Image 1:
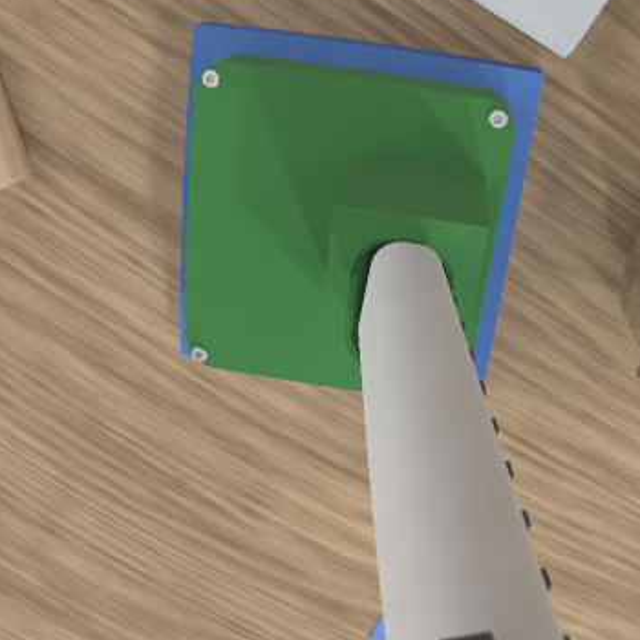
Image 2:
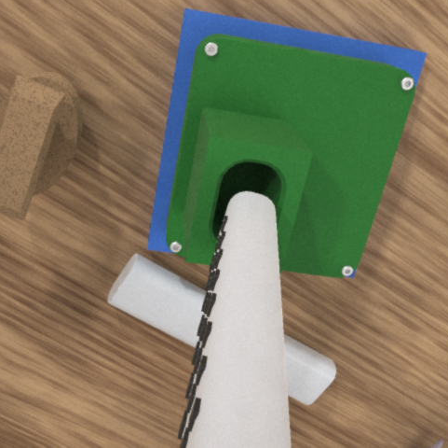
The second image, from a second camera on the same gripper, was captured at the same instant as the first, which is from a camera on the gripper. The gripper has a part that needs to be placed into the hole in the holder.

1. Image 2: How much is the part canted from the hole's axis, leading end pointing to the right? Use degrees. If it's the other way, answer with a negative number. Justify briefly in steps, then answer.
Leading end at [245, 229]
50 mm back along its center line: [240, 306]
If it were straight, that would be at [267, 309]
The difference has a component of 25.5 px to the left
At about 3.63 px/mm, that's 25.5 / 3.63 = 7.0 mm
Its rear end leans asin(7.0 / 50) = 8° that way, so its leading end points to the right
=> 8
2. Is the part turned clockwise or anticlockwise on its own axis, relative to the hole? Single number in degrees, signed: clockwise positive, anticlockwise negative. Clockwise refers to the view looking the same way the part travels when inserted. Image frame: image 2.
4
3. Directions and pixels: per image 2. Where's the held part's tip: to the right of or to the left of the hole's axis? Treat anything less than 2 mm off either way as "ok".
Left
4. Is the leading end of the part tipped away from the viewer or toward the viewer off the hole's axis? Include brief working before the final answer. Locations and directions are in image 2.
Leading end at [245, 229]
50 mm back along its center line: [240, 306]
If it were straight, that would be at [267, 309]
The difference has a component of 9.1 px toward the viewer
At about 3.07 px/mm, that's 9.1 / 3.07 = 3.0 mm
Its rear end leans asin(3.0 / 50) = 3° that way, so its leading end points away from the viewer
=> Away
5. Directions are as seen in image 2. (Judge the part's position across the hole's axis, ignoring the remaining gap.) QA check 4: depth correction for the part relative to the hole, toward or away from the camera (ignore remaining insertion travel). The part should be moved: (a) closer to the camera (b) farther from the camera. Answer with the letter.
a
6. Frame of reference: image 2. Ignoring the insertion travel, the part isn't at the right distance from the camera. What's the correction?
Bring it closer to the camera.
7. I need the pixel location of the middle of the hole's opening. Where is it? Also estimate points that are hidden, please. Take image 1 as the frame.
[397, 310]
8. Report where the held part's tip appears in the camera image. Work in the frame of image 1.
[399, 299]
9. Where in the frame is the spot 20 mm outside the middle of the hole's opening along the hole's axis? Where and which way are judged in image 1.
[391, 348]
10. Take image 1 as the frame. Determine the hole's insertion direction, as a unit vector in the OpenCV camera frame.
[-0.03, -0.38, 0.93]
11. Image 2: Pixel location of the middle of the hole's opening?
[246, 209]
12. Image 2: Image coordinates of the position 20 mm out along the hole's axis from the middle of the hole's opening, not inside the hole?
[254, 233]
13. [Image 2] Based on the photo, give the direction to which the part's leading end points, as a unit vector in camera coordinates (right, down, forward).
[0.12, -0.36, 0.93]
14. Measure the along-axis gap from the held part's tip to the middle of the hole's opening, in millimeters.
5.8
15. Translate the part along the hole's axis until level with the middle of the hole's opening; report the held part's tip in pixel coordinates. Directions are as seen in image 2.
[243, 223]
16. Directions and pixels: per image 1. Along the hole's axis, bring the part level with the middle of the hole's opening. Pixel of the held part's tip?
[401, 289]
